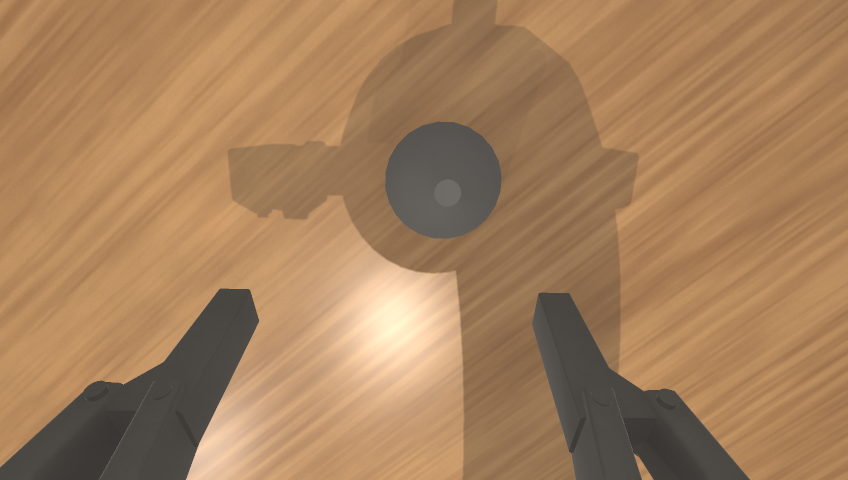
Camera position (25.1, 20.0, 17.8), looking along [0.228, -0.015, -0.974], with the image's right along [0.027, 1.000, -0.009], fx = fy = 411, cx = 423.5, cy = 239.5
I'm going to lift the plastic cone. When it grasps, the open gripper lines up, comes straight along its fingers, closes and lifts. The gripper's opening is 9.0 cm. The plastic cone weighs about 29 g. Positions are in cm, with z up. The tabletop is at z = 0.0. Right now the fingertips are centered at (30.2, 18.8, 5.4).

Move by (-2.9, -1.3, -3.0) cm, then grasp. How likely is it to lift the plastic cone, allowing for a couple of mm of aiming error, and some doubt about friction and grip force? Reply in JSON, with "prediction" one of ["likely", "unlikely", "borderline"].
{"prediction": "borderline"}
